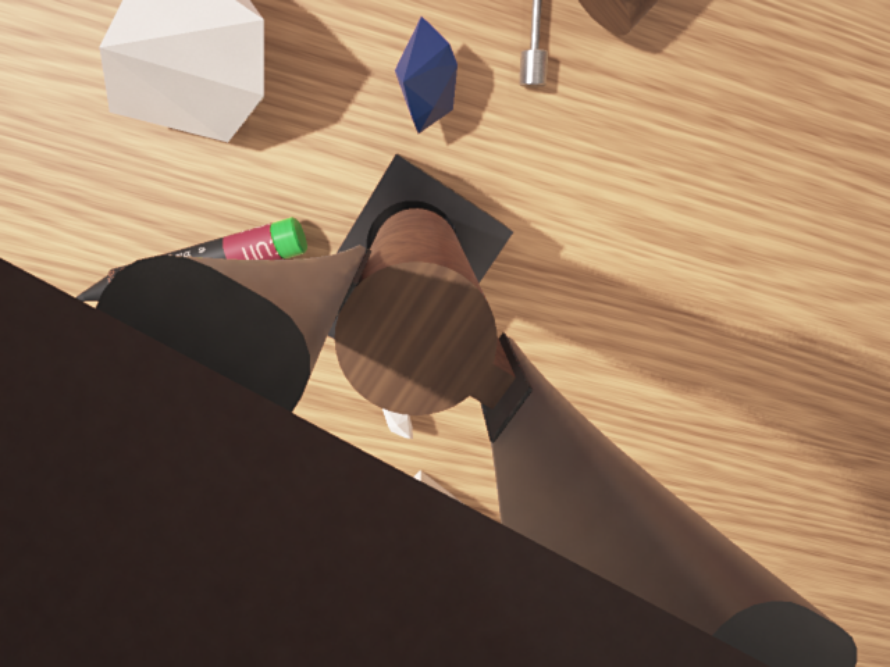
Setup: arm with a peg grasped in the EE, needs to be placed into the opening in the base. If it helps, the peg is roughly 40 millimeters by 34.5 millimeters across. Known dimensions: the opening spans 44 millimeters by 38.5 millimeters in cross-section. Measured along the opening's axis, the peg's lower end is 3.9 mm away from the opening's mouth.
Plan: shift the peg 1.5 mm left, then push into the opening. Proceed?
Yes. It's already straight, so go ahead.
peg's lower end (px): (416, 251)
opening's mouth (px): (412, 247)
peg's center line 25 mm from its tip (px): (416, 263)
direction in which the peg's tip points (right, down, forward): [-0.05, -0.29, 0.96]
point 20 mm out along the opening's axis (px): (412, 256)
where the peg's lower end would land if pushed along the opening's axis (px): (416, 249)
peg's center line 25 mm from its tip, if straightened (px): (416, 263)
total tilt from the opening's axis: 0.0 deg
